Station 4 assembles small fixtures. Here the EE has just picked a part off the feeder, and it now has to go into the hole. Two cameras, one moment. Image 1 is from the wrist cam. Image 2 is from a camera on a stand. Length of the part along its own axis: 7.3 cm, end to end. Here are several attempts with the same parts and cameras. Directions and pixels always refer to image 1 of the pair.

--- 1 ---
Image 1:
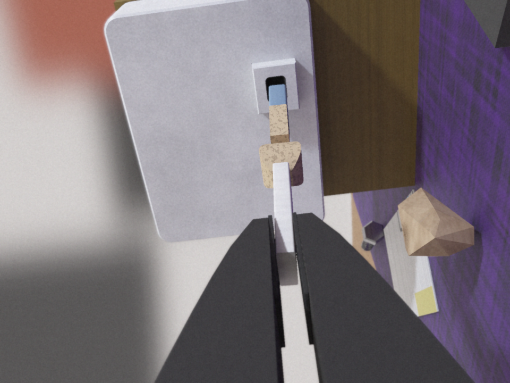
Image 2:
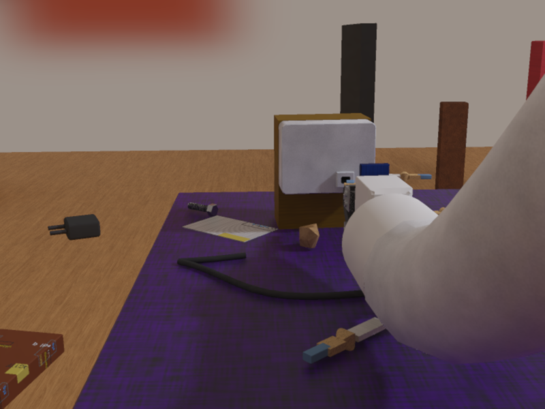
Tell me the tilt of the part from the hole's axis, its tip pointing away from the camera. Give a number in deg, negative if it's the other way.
-12
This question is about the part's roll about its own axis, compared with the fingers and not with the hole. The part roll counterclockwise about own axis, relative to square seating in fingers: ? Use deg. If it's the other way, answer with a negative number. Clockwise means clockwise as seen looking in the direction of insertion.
0
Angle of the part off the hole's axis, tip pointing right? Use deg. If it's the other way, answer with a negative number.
+3

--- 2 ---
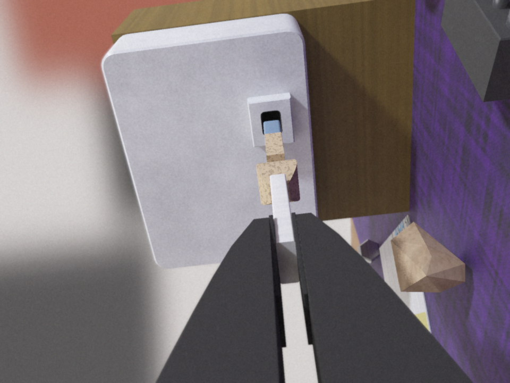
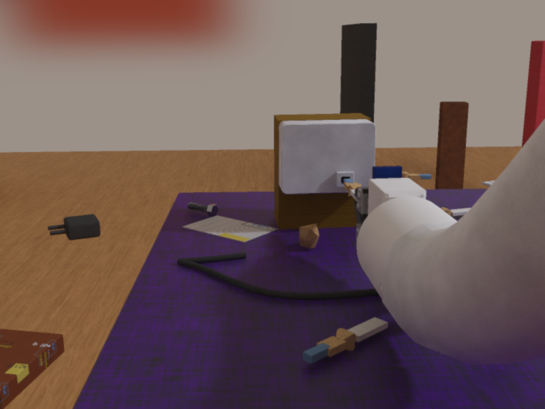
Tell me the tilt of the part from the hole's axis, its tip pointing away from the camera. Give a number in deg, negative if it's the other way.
0
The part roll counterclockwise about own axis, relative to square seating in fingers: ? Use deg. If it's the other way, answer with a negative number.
0
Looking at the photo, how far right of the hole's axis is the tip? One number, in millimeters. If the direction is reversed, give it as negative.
0.0
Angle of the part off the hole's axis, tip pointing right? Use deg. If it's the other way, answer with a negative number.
0

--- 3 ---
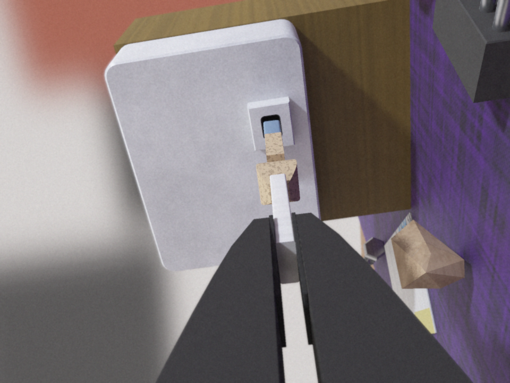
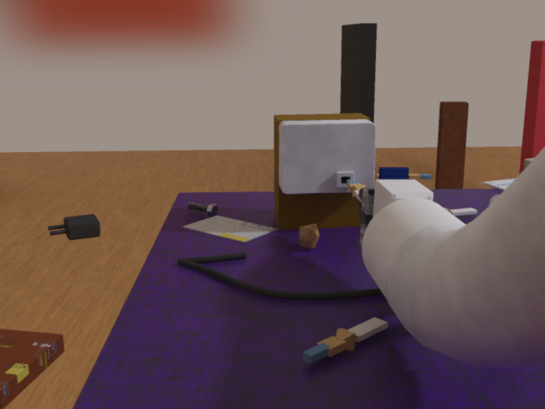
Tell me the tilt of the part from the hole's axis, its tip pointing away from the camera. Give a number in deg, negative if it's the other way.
0
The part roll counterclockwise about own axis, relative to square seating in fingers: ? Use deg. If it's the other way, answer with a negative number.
0
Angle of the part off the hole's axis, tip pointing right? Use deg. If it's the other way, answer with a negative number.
0

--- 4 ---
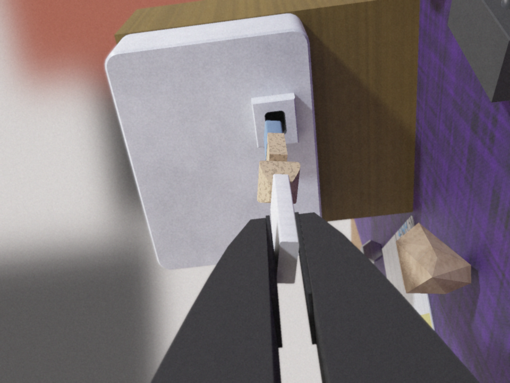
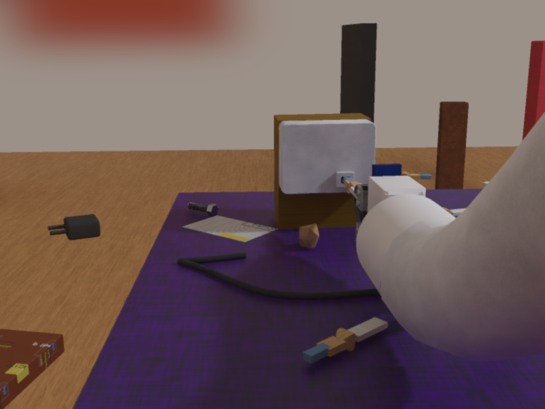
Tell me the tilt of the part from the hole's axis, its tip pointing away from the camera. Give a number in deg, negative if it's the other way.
0
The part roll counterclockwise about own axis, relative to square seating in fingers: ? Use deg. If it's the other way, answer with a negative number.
-10
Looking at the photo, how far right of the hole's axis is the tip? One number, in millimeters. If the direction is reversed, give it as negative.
-1.5
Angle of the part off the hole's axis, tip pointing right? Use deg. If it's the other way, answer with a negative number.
0
